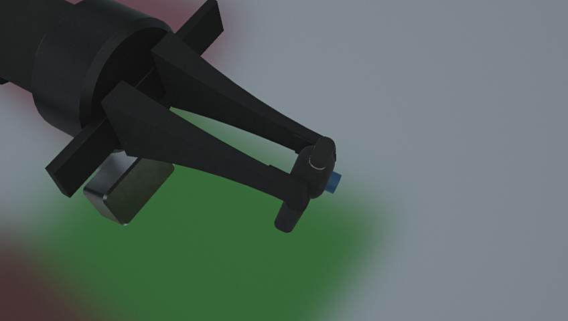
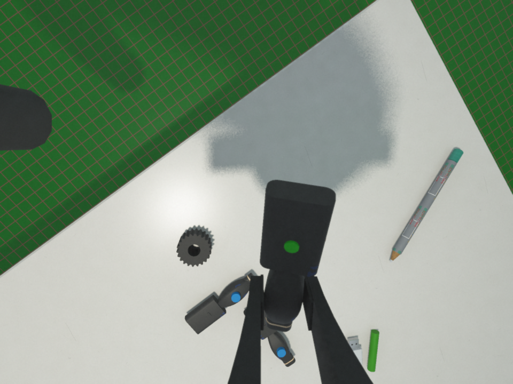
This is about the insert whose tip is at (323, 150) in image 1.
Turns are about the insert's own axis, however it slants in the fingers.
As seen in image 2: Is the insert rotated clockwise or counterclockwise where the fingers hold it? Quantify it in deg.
Clockwise, 11 degrees

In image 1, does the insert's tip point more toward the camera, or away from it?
Toward

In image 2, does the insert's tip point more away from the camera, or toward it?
Away
